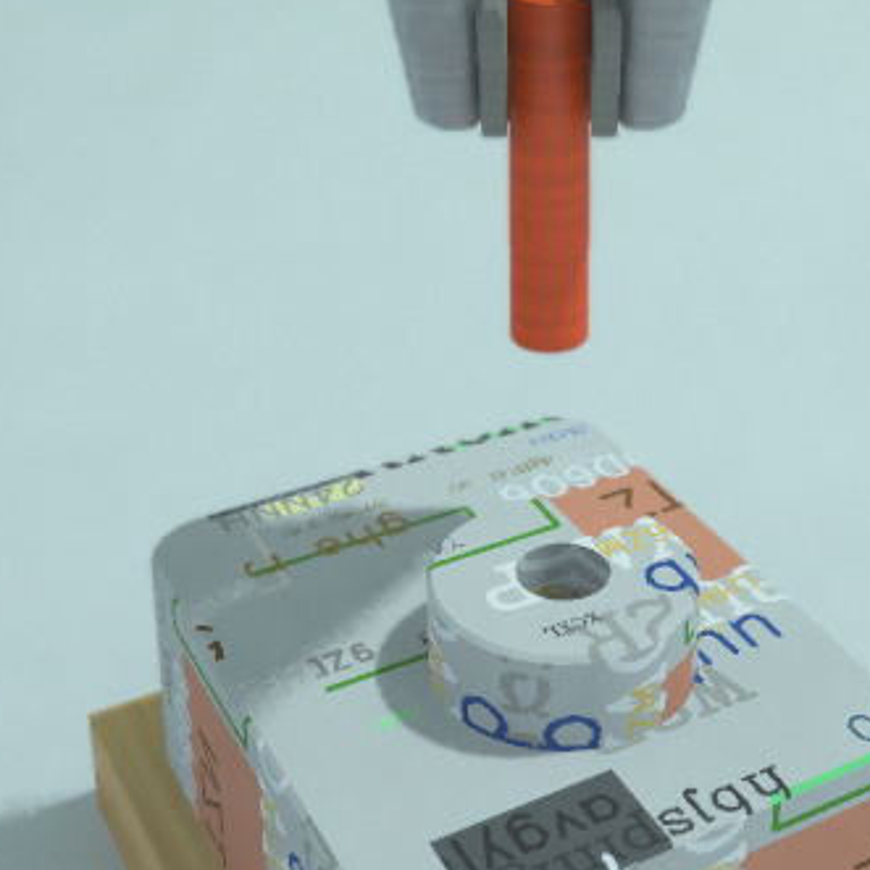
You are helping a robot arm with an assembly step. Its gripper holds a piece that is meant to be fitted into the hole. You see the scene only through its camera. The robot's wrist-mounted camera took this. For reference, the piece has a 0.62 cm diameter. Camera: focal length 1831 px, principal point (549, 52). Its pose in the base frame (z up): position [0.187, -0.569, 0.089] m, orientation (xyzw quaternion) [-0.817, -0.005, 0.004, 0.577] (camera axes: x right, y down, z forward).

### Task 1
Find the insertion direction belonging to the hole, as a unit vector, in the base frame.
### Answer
[0.00, 0.00, -1.00]
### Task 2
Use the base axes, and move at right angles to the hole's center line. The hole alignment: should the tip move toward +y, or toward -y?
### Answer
-y
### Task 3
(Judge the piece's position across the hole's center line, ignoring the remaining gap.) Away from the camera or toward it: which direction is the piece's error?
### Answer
Away from the camera.
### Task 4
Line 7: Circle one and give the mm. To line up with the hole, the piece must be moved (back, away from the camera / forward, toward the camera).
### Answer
Forward, toward the camera, 17.5 mm
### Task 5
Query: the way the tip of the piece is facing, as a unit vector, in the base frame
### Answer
[0.00, 0.00, -1.00]
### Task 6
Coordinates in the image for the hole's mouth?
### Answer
(563, 571)
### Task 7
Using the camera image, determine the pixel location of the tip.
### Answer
(549, 334)
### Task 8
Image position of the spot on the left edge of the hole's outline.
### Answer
(515, 571)
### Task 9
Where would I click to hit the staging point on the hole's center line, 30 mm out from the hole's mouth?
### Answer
(564, 186)
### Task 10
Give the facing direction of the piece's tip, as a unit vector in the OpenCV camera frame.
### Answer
[0.00, 0.94, 0.33]
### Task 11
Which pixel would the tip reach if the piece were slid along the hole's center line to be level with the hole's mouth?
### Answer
(549, 440)
